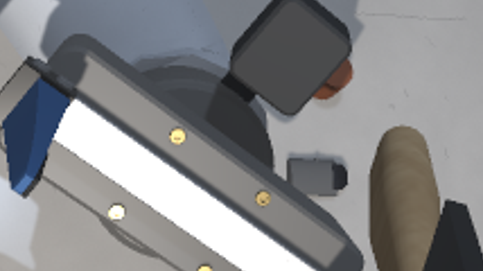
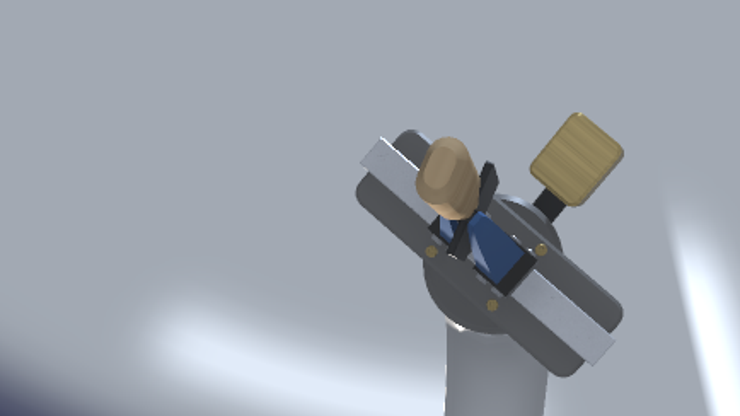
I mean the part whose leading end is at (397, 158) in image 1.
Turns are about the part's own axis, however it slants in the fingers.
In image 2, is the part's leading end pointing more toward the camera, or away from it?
Toward

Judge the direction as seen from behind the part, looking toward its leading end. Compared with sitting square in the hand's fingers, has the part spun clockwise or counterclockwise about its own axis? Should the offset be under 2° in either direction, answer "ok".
Clockwise
